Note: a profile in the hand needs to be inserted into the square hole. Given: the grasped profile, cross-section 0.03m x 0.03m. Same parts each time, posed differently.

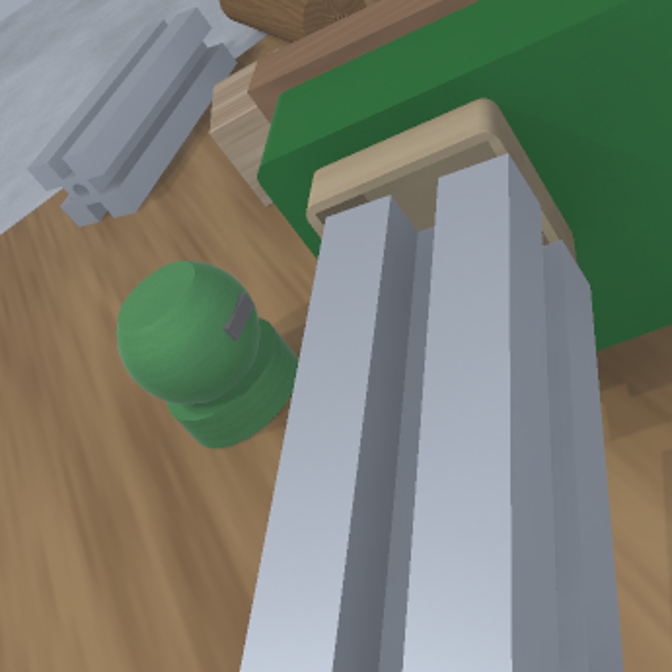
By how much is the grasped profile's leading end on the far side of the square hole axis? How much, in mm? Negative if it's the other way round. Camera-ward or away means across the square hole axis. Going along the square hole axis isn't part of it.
-5.5
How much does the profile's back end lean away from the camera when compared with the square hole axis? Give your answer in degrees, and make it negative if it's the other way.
6.2
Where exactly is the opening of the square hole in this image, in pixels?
(444, 246)
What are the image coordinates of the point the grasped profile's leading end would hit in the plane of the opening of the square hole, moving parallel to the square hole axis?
(460, 219)

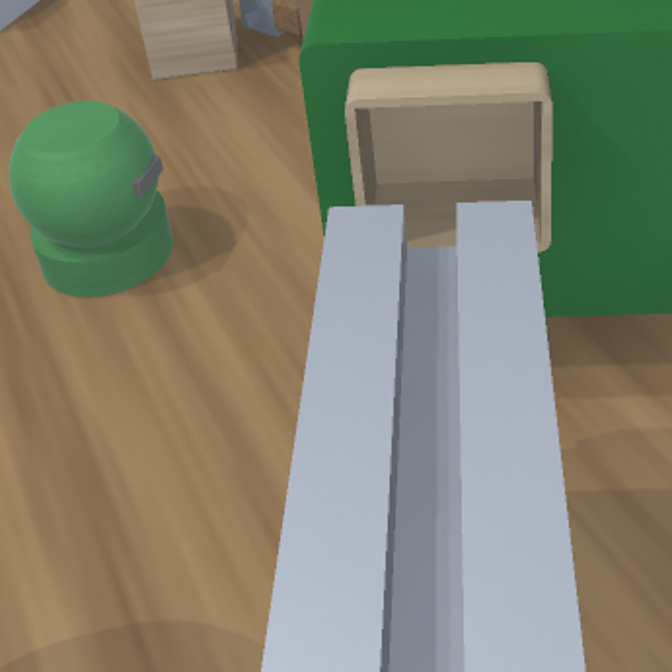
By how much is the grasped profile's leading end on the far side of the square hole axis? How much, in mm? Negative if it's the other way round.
3.5
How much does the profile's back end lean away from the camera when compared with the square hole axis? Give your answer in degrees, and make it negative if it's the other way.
0.1
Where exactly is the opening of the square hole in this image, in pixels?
(452, 179)
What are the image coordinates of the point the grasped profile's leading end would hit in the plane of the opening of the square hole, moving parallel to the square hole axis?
(435, 196)

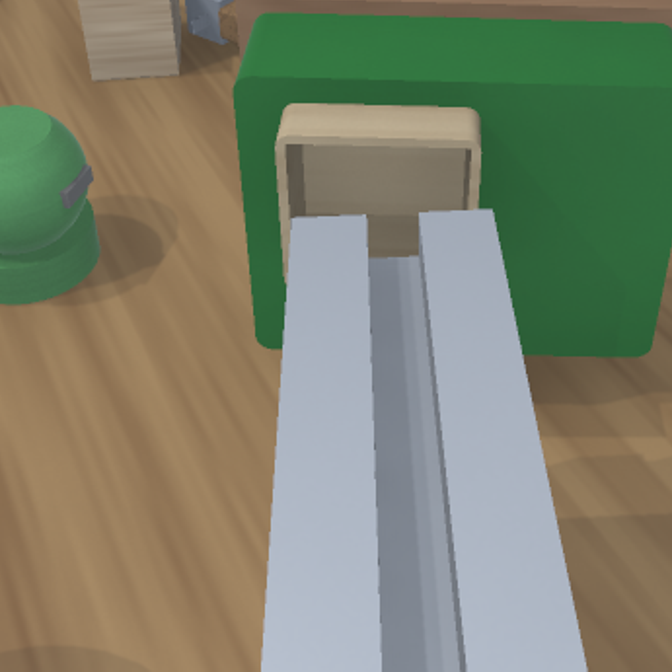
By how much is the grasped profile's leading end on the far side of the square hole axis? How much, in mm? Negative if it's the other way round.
-1.0
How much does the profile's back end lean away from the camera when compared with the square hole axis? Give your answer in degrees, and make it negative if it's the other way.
-2.2
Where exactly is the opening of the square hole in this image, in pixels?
(378, 218)
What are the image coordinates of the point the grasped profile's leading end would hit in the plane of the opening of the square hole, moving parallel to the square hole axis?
(398, 215)
